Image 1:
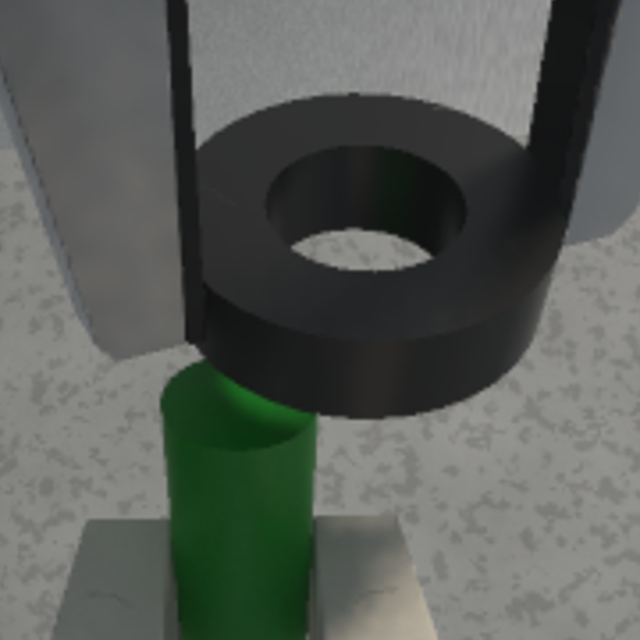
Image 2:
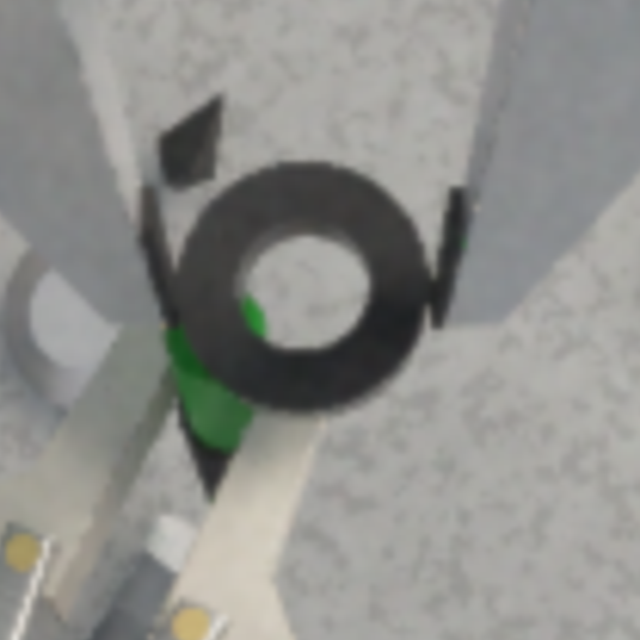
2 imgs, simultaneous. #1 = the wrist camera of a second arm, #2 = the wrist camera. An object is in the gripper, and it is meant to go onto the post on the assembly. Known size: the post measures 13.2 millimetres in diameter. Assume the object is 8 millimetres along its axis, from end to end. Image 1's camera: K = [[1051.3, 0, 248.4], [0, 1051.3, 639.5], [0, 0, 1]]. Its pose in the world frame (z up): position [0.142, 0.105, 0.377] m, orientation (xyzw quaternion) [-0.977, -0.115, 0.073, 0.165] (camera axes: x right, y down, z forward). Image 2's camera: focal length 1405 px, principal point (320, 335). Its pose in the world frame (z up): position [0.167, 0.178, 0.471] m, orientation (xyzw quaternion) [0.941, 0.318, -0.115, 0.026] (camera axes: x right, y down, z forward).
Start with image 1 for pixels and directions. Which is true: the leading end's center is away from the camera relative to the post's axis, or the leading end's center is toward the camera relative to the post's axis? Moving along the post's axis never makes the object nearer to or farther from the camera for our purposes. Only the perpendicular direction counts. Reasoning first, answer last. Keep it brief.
Image 1: leading end at (357, 289), post at (239, 399)
Image 2: leading end at (307, 298), post at (215, 330)
Let g be the gap along the axis, d the offset away from image 1's camera, and s the offset to the right in image 1
s ≈ 9.4 mm
In image 1 it looks 8.7 mm out along the axis: 0.8 g + 0.59 d - 0.04 s = 8.7
In image 2 it looks 11.7 mm across the axis (right is positive): 0.64 d + 0.77 s = 11.7
Solving: g = 6.2 mm, d = 7.0 mm
Final answer: away

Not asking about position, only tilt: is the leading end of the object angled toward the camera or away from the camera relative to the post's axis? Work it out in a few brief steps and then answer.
If it were straight, the object would be seen about 59° from end-on
It's seen about 51° from end-on
Its rear end leans 59 - 51 = 8° toward the camera, so its leading end points away from the camera
Final answer: away

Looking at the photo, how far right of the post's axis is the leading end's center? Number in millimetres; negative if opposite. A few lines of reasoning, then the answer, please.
Leading end at (357, 289), post at (239, 399)
Gap along the axis ≈ 6.1 mm
Pushed straight on, it lands at (352, 352)
Its miss has a component of 111.1 px right
Scale that way ≈ 11.85 px/mm
Offset = 111.1 / 11.85 = 9.4 mm
Final answer: 9.4

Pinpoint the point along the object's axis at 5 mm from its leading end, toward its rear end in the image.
(362, 236)

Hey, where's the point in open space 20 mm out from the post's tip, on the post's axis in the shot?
(235, 157)

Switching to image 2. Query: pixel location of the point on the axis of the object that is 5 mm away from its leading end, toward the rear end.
(304, 289)

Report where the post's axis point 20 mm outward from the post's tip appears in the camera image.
(202, 273)

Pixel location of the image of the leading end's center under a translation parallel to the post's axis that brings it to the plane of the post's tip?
(307, 314)

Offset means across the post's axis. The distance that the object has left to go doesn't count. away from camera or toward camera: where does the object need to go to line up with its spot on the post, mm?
toward camera, 0.6 mm

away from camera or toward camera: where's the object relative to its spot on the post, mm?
away from camera, 0.6 mm
